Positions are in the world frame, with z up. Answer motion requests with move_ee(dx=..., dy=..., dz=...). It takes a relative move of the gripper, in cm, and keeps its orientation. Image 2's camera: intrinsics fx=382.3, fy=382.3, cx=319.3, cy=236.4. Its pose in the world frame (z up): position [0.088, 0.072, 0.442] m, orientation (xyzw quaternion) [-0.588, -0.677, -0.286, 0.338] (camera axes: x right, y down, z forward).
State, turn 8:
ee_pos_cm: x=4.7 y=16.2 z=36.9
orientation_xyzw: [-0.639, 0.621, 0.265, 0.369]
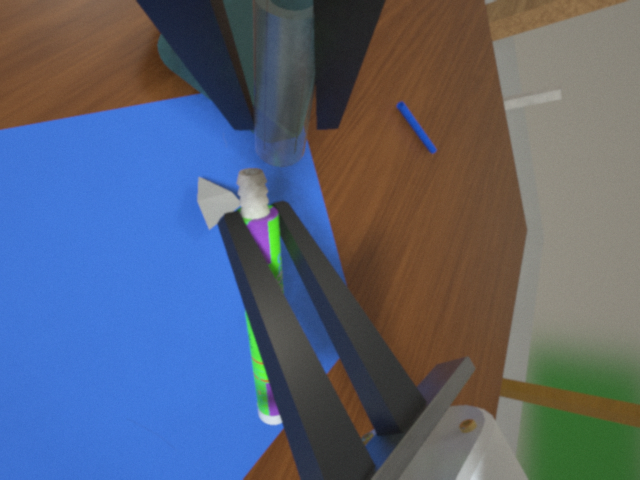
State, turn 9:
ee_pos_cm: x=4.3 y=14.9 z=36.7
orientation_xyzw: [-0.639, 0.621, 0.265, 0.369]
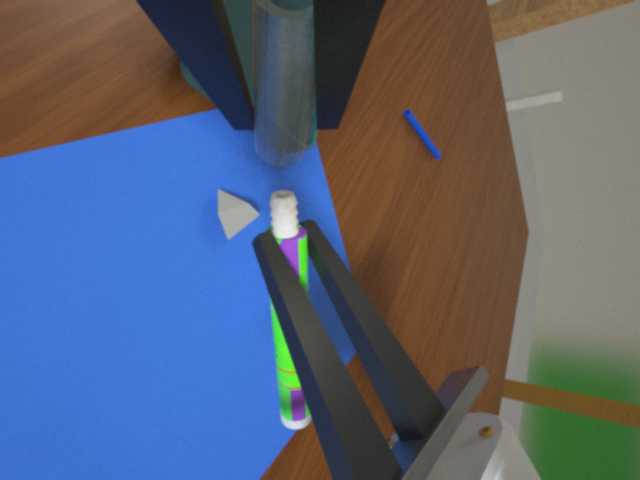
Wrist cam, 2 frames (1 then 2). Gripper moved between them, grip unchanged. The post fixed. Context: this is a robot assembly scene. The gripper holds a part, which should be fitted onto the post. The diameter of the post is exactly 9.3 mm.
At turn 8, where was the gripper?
x=4.7 y=16.2 z=36.9
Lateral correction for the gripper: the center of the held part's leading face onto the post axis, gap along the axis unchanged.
move_ee(dx=0.0, dy=0.0, dz=0.0)
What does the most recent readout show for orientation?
[-0.639, 0.621, 0.265, 0.369]
